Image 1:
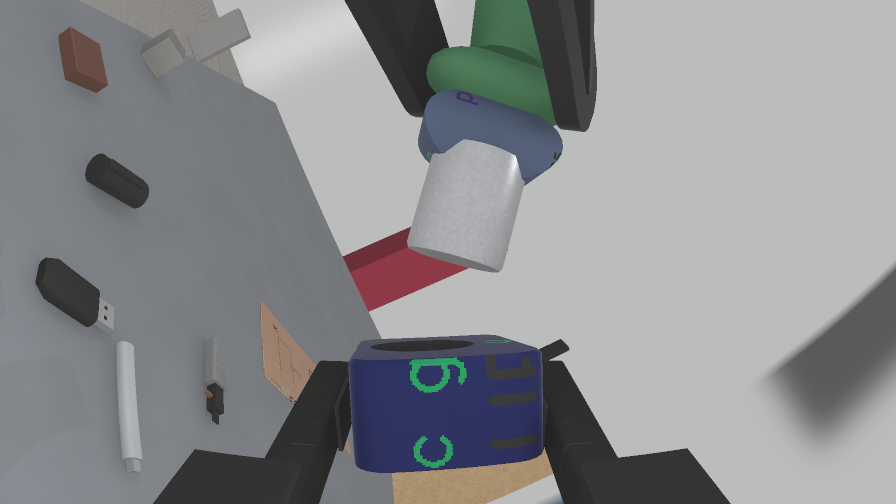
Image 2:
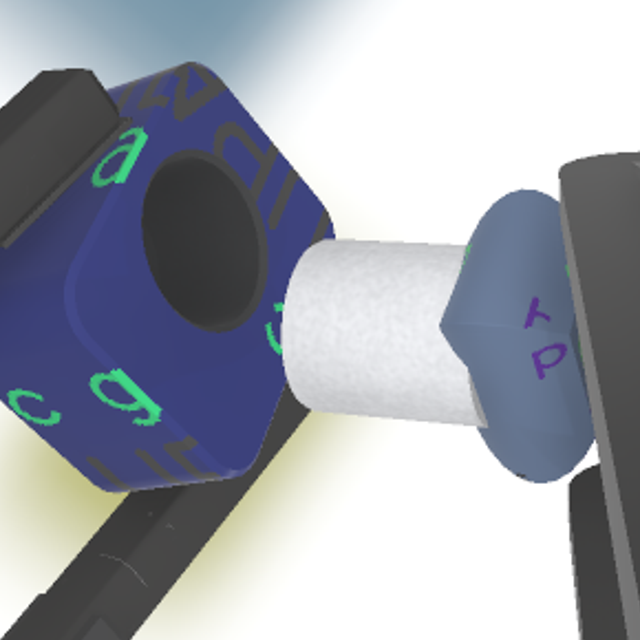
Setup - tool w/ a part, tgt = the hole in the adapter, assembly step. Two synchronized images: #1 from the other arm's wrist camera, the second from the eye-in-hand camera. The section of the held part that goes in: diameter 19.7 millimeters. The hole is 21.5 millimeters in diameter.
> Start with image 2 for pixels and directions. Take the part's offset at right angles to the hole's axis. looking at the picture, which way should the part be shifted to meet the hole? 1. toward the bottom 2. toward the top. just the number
2

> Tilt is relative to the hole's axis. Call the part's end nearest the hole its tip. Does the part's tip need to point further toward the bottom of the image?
Yes

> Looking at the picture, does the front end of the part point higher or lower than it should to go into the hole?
higher

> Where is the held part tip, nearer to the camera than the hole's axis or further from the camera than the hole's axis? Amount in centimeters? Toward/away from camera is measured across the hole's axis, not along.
Nearer, 0.5 cm

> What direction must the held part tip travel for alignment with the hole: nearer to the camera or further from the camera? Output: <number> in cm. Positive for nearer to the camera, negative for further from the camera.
-0.5

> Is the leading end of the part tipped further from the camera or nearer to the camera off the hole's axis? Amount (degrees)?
Nearer, 11°

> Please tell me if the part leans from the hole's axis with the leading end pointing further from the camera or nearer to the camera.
Nearer
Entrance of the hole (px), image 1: (422, 345)
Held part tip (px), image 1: (453, 259)
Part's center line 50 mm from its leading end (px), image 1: (512, 45)
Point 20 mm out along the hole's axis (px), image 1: (419, 255)
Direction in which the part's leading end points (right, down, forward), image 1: [-0.27, 0.96, -0.10]
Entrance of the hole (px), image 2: (208, 240)
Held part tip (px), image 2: (318, 324)
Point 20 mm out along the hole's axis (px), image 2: (336, 208)
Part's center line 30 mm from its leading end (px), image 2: (573, 342)
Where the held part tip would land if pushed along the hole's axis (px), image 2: (202, 347)
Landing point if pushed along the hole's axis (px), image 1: (456, 349)
